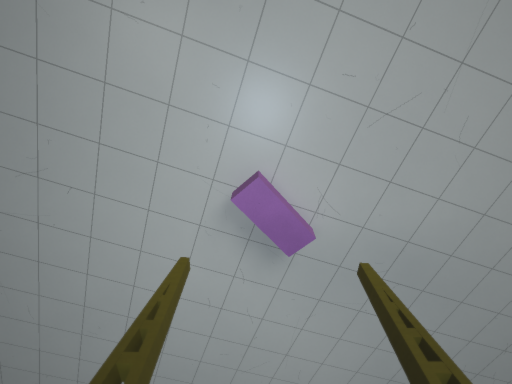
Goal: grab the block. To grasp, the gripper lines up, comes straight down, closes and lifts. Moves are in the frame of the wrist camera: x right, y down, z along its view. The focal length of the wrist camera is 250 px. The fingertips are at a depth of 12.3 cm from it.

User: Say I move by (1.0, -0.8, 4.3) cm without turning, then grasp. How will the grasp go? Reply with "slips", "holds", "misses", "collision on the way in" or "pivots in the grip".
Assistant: misses
